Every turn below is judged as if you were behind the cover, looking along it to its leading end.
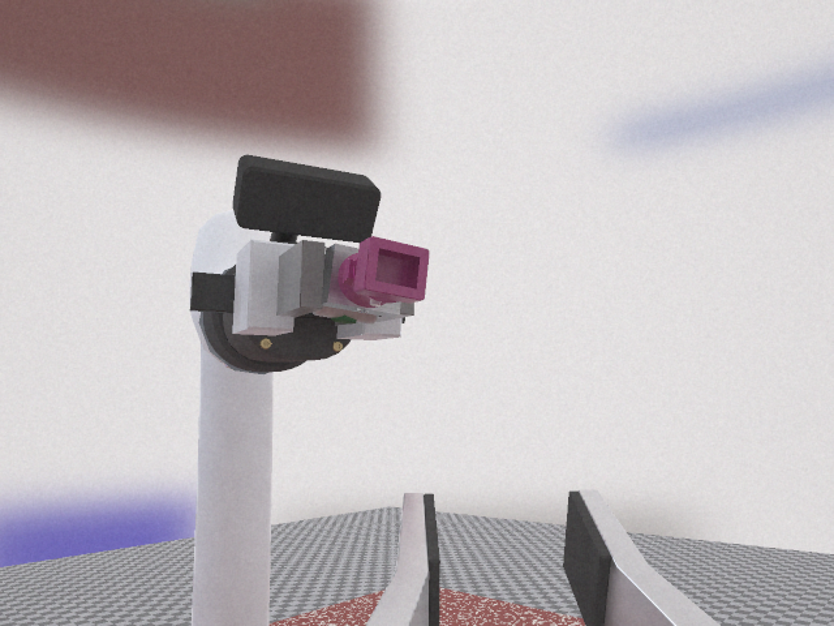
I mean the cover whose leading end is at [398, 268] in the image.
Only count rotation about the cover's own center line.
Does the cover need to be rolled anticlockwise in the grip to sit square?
No

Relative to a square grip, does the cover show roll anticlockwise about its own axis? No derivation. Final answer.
Yes
